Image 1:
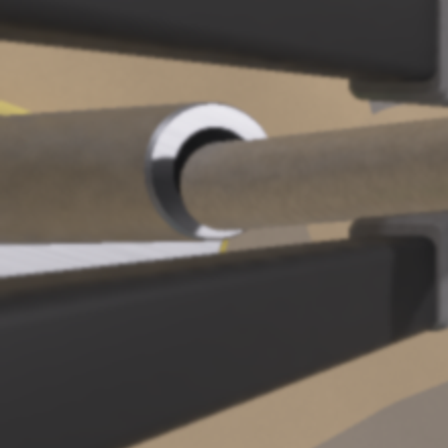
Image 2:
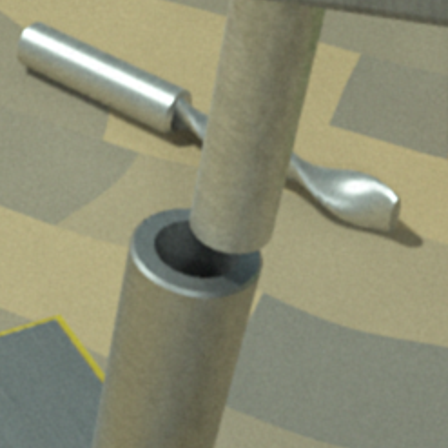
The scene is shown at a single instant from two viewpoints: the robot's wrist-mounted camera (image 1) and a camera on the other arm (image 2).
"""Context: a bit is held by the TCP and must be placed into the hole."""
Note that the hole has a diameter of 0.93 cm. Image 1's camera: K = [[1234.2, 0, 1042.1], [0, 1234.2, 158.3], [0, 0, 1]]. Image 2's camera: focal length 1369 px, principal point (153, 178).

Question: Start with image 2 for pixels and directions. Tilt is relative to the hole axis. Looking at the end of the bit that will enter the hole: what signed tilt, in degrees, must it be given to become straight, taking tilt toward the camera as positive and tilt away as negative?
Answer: 2°
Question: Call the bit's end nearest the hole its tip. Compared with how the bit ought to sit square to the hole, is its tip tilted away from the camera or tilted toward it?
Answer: Away from the camera
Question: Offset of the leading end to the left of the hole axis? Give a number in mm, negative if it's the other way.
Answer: -2.9
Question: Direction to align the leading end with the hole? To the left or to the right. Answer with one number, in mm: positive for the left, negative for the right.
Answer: 2.9
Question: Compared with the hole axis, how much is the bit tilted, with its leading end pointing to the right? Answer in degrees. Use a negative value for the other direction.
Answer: 1
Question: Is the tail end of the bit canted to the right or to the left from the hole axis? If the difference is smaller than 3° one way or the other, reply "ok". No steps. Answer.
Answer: ok
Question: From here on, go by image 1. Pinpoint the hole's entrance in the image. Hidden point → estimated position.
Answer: (217, 171)
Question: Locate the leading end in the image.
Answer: (217, 187)
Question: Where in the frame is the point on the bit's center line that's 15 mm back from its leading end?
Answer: (334, 176)
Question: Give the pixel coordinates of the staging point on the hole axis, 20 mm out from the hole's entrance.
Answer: (370, 164)
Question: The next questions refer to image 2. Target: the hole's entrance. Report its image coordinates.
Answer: (197, 248)
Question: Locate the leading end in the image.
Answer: (230, 230)
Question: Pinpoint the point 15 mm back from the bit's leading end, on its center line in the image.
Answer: (254, 116)
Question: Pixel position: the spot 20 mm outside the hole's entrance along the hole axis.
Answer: (232, 93)
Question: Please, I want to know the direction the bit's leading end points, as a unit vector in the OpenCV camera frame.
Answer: [-0.12, 0.77, 0.63]
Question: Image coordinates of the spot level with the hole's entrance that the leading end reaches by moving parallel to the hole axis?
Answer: (224, 252)
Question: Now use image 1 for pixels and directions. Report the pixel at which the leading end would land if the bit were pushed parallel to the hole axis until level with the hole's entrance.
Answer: (194, 188)
